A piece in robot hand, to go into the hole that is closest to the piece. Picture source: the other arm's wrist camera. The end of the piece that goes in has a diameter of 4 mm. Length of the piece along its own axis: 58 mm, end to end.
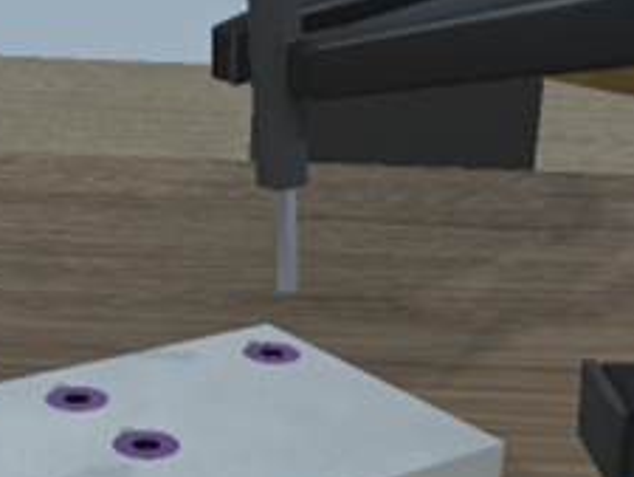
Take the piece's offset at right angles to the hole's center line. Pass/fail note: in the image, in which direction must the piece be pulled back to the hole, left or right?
Left
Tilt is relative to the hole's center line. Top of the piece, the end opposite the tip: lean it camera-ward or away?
Camera-ward
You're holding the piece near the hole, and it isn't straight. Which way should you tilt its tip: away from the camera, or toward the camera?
away
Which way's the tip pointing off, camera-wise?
Toward the camera.
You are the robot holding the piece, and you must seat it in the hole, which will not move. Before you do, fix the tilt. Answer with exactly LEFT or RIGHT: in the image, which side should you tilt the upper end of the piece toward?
RIGHT
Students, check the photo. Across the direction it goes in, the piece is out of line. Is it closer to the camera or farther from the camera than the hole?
Closer
